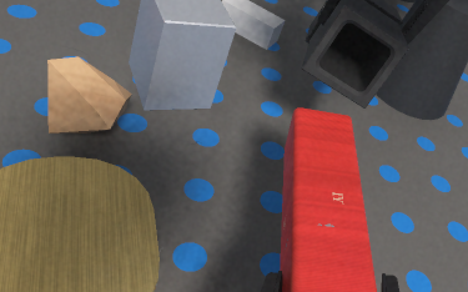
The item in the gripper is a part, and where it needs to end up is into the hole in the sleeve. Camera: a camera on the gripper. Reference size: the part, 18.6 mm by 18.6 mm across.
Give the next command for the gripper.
Swing the part's rear end 5 degrees to the left and 13 degrees nearer to the camera, pivoting on its tip. Twist it 20 degrees clockwise, as seen from its rear end. Move the part 11.2 mm to the right and 19.1 mm nearer to the camera. Then slide it straight in.

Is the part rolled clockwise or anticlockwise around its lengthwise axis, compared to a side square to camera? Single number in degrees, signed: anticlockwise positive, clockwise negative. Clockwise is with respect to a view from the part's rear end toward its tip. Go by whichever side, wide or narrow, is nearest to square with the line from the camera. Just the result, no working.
-15

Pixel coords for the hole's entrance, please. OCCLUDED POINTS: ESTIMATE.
(355, 59)

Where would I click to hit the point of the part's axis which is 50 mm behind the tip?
(324, 263)

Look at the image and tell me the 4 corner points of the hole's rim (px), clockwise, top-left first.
(347, 20), (393, 51), (362, 95), (316, 66)

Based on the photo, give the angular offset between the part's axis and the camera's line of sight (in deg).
38 degrees

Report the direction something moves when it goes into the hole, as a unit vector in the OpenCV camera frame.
[-0.02, -0.34, 0.94]

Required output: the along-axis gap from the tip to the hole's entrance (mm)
22.4 mm

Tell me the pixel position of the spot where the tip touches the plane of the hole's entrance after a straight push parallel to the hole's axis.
(321, 107)

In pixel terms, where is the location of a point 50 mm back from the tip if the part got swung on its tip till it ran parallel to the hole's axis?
(305, 226)
